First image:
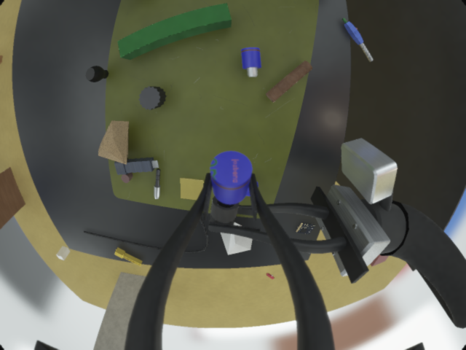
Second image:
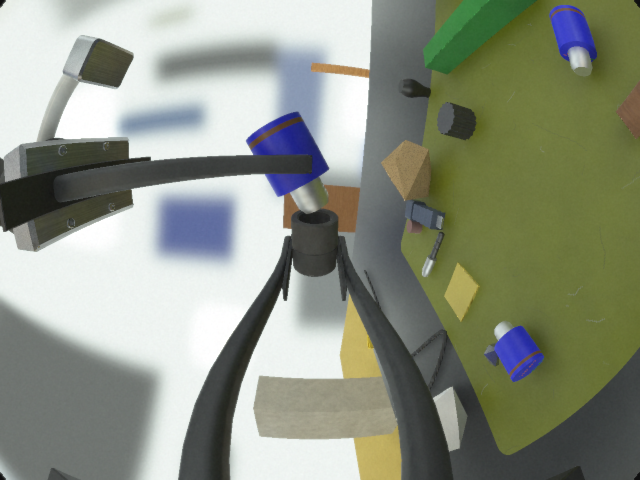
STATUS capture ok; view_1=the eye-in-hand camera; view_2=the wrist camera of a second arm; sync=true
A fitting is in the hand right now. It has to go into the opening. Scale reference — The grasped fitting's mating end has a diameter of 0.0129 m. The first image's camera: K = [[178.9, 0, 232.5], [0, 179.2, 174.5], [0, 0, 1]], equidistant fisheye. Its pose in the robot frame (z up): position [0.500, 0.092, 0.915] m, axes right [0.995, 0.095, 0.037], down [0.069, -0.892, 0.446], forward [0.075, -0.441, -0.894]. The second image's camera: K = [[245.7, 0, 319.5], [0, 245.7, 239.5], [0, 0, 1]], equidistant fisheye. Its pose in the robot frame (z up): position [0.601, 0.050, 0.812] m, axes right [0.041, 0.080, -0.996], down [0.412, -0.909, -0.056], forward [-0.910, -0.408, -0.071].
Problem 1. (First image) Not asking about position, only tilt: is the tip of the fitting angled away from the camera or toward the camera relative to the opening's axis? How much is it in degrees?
29° away
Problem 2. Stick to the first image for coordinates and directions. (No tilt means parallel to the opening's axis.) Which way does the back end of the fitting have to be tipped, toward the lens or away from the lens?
Away from the lens
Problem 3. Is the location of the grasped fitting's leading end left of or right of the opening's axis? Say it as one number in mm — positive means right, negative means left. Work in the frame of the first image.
1.9
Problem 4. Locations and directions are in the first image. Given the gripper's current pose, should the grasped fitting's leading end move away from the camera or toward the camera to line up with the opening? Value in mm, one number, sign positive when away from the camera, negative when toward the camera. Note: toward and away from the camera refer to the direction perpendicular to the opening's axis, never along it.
-1.1
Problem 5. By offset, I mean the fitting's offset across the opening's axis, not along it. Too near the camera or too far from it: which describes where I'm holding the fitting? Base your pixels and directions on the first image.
Too far from it.
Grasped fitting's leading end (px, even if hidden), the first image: [229, 195]
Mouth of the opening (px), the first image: [225, 201]
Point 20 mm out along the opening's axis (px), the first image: [230, 177]
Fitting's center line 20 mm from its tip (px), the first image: [230, 181]
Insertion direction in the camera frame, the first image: [-0.18, 0.85, 0.49]
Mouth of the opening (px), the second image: [314, 216]
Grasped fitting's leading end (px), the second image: [317, 207]
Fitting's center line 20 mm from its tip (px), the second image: [292, 162]
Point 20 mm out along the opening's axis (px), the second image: [315, 168]
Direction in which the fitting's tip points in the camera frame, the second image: [0.46, 0.82, 0.32]
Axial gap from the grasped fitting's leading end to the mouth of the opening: 4.8 mm
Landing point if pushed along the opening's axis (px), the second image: [316, 218]
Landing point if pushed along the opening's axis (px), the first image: [228, 200]
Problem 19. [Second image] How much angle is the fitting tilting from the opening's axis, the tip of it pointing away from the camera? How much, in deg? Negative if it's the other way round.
-8
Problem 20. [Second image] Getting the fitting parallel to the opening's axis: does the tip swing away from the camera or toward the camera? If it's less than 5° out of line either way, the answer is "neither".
Away
